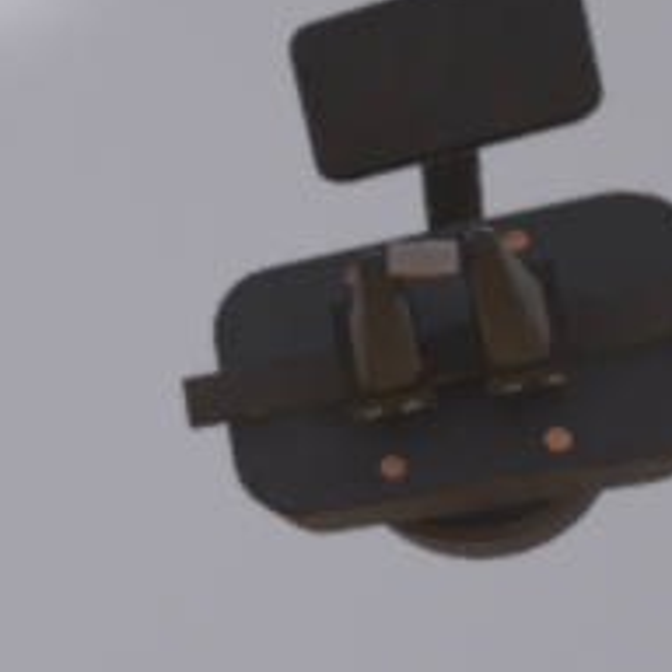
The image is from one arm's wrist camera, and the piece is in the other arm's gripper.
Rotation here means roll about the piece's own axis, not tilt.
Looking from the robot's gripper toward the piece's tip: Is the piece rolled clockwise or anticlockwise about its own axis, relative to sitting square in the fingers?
anticlockwise
